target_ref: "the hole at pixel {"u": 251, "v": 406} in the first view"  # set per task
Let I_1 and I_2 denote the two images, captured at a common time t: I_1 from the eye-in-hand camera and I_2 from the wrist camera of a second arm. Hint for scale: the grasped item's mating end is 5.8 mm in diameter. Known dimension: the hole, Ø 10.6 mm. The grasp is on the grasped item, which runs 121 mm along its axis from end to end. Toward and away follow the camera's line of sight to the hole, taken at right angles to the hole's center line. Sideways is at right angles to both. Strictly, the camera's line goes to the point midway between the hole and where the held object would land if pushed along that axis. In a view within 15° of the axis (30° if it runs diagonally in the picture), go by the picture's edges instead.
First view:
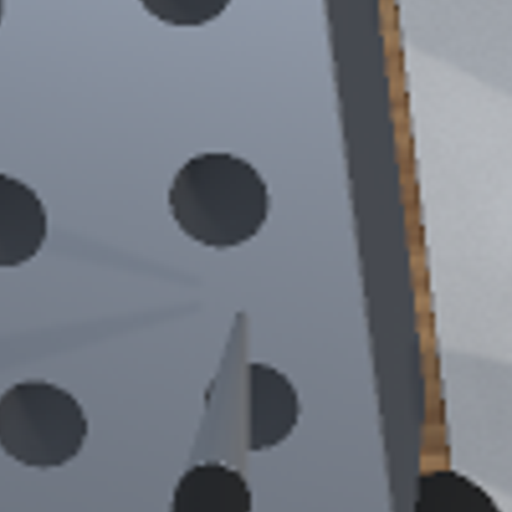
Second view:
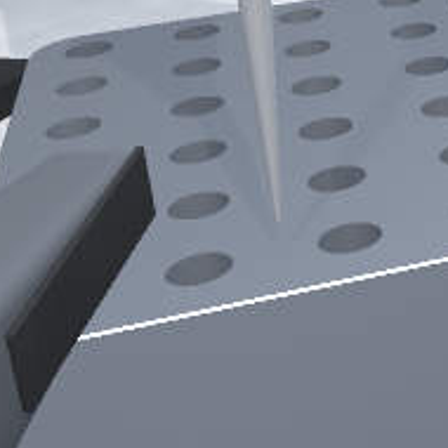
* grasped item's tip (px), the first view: x=241, y=315
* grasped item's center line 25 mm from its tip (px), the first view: x=228, y=400
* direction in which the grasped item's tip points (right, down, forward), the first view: [-0.05, -0.36, 0.93]
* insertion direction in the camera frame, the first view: [0.02, -0.40, 0.92]
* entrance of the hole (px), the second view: x=199, y=268
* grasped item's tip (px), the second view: x=278, y=218
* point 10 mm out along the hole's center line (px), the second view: x=190, y=213
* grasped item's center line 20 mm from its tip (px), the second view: x=266, y=109
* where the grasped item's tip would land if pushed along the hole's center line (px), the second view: x=284, y=256
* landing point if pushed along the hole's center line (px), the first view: x=249, y=293
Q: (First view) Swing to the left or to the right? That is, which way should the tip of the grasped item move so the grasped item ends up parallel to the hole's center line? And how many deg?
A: 3° right
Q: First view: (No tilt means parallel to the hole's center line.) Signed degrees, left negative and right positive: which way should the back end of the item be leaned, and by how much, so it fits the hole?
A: -3°
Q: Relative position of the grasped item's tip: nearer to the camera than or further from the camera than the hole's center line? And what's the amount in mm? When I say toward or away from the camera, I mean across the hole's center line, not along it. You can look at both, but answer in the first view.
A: 12.8 mm nearer
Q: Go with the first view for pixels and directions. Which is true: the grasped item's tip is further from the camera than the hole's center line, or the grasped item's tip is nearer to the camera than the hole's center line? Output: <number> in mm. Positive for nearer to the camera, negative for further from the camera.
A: 12.8
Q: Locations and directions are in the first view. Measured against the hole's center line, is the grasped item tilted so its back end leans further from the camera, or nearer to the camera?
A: nearer
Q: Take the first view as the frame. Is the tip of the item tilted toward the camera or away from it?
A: away
